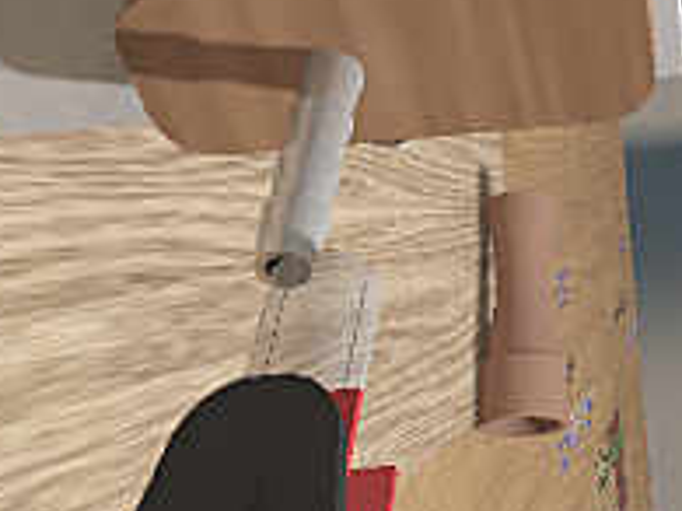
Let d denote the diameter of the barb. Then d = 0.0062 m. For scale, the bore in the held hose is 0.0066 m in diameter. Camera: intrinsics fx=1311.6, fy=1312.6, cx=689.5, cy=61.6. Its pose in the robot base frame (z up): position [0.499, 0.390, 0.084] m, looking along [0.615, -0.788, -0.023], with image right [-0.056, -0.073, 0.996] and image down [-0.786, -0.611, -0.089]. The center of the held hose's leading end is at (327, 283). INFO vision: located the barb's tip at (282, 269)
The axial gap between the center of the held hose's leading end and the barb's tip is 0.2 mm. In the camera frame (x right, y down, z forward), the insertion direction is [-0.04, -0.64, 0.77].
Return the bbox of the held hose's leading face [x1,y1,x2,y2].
[271, 246, 382, 318]

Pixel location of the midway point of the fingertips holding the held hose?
(300, 437)

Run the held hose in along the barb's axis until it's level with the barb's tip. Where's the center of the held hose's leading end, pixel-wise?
(327, 281)

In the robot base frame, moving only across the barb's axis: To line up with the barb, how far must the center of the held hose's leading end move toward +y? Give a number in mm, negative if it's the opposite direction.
2.0

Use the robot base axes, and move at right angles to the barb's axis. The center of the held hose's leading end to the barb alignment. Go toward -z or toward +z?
-z

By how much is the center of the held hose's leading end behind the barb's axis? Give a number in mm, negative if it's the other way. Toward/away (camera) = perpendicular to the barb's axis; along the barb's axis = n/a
0.5

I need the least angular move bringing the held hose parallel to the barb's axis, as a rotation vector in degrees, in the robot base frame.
[0, 0, 0]
